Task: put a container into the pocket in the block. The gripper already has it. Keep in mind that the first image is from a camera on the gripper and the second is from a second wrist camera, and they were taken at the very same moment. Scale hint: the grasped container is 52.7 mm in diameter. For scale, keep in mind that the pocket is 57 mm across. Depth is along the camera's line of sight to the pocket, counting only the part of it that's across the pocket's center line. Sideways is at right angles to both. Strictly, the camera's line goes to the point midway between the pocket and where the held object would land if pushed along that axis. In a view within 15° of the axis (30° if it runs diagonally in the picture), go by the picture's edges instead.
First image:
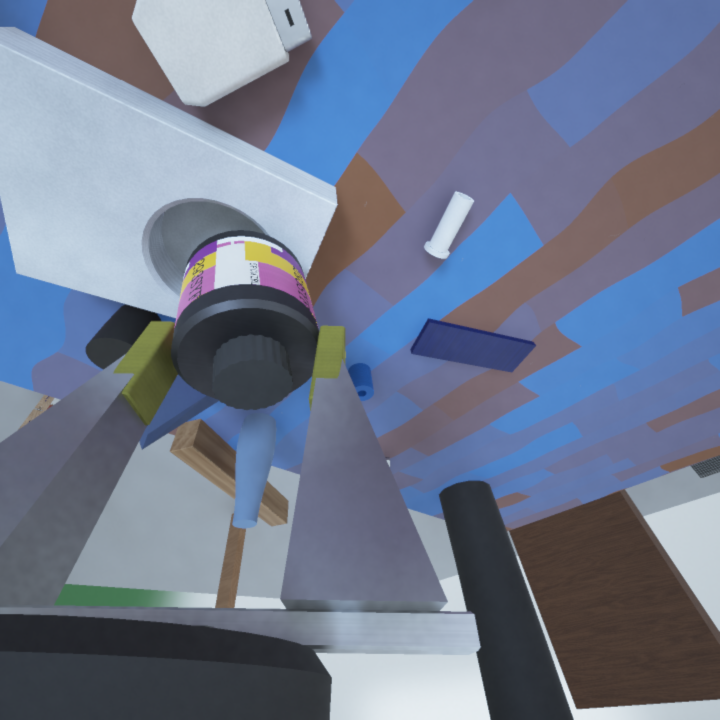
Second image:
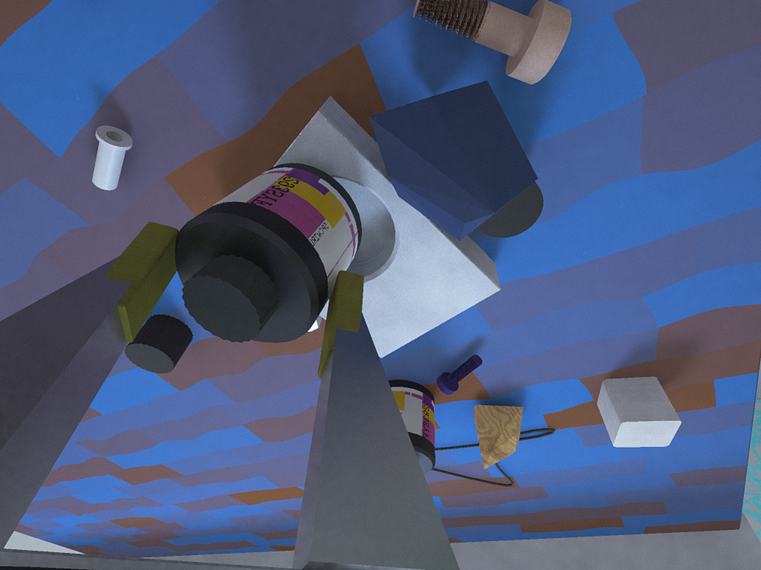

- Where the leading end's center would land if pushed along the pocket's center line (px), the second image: (309, 216)
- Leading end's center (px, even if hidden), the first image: (248, 282)

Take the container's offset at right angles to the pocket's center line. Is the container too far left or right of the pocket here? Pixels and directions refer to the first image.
right

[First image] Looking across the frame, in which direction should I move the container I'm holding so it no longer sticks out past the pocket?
To the left.
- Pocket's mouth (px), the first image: (216, 266)
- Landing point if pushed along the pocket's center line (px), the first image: (249, 277)
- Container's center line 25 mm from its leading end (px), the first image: (250, 315)
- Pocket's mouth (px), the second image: (335, 236)
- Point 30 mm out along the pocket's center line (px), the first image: (199, 304)

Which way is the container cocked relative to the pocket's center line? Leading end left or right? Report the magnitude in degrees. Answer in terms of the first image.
Left, 9 degrees

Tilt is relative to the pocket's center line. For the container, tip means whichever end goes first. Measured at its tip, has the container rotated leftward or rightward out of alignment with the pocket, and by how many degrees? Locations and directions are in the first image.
Leftward, 9°
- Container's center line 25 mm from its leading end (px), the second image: (281, 248)
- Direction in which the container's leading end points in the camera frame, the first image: [-0.26, -0.70, 0.66]
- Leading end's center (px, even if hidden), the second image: (306, 221)
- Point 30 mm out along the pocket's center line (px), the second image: (321, 276)

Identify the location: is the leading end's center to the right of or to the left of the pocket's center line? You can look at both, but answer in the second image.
Left

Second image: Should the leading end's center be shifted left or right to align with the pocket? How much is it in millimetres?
Right, 14.4 mm
